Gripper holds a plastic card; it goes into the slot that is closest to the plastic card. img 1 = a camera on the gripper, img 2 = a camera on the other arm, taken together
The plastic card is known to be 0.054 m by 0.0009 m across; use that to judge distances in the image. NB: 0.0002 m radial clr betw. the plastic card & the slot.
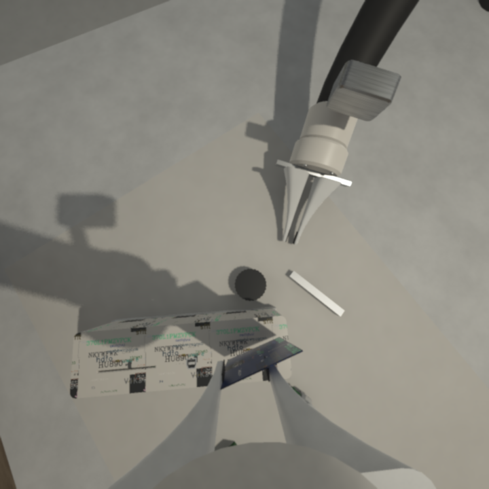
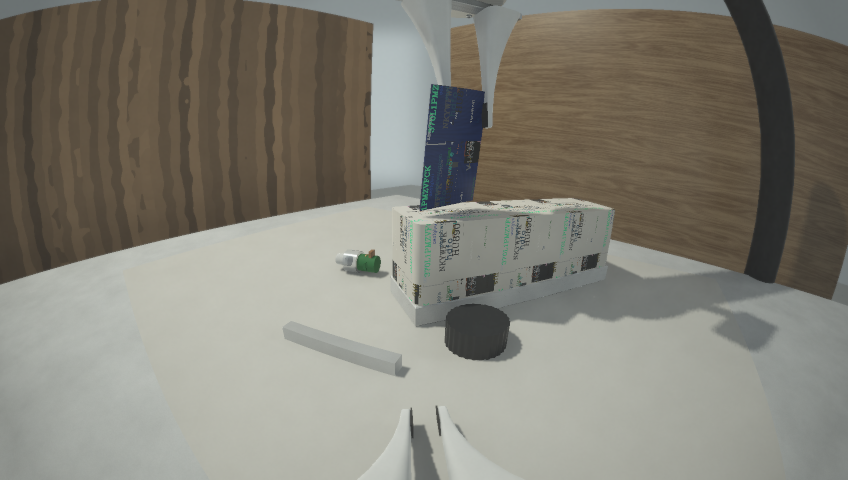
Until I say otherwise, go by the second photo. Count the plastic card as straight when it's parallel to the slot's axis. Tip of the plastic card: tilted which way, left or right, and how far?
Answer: 4.5° to the left

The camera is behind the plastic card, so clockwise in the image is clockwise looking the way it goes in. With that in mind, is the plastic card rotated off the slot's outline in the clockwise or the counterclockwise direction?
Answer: It's rotated off in the counterclockwise direction.

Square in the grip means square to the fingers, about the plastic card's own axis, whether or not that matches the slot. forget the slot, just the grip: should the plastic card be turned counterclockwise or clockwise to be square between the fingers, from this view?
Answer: clockwise

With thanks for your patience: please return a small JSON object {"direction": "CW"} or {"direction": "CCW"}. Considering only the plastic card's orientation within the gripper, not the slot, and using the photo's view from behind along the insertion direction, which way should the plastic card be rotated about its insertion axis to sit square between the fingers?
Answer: {"direction": "CW"}

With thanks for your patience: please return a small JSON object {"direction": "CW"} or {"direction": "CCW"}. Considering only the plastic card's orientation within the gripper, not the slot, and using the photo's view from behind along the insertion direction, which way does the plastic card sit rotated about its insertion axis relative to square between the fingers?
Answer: {"direction": "CCW"}

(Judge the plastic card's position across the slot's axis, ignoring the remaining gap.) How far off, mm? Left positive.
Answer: -5 mm

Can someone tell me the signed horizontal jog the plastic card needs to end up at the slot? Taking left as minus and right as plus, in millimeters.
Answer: -5 mm

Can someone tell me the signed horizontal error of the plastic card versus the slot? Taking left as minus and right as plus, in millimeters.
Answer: +5 mm

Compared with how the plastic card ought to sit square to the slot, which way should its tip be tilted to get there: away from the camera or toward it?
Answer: Toward it

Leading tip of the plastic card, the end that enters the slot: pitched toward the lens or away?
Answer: Away

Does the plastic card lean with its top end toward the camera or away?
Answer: toward

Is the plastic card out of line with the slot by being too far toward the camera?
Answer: Yes

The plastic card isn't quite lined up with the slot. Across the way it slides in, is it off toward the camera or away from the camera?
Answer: toward

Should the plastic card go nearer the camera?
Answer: No
